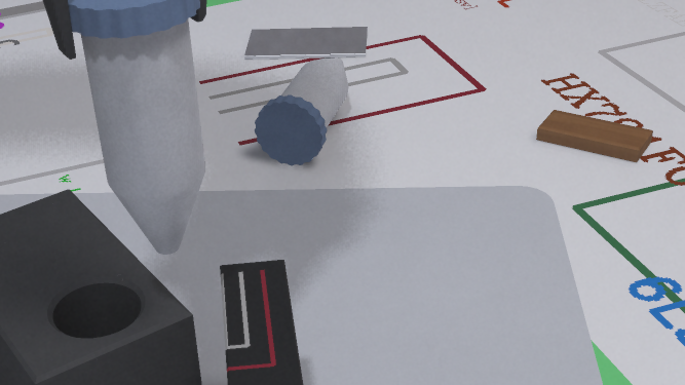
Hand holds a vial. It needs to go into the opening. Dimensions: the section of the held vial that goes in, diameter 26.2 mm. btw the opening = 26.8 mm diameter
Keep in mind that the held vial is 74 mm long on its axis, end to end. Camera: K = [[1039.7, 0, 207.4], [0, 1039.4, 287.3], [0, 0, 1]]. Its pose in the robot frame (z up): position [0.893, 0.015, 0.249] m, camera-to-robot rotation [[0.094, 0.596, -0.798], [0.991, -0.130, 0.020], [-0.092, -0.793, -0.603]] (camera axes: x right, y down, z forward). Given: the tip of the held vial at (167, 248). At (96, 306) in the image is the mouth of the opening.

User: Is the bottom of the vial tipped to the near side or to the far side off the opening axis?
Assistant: near side
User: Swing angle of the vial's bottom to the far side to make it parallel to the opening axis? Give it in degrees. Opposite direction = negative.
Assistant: 2
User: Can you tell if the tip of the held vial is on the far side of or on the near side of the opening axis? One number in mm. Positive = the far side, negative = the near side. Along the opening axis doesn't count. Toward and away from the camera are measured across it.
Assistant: -13.1
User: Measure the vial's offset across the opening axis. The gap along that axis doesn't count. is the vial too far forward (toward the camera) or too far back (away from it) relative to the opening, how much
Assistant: too far forward, 13.1 mm
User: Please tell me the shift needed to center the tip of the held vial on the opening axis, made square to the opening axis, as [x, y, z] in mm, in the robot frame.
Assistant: [-11.6, -23.8, 0.0]
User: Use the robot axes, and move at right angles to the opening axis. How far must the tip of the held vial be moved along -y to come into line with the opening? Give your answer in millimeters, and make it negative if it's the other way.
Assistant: 23.8
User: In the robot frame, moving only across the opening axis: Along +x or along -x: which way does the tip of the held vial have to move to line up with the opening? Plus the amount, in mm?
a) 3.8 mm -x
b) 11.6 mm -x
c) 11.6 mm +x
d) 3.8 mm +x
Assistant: b
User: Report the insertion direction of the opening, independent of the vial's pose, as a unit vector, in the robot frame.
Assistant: [0.00, 0.00, -1.00]
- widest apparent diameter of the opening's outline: 90 px
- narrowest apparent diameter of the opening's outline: 54 px
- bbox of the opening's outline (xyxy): [51, 279, 140, 335]
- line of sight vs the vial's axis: 58°
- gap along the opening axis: 25.7 mm
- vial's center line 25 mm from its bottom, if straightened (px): (156, 170)
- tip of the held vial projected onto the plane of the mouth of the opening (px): (177, 319)
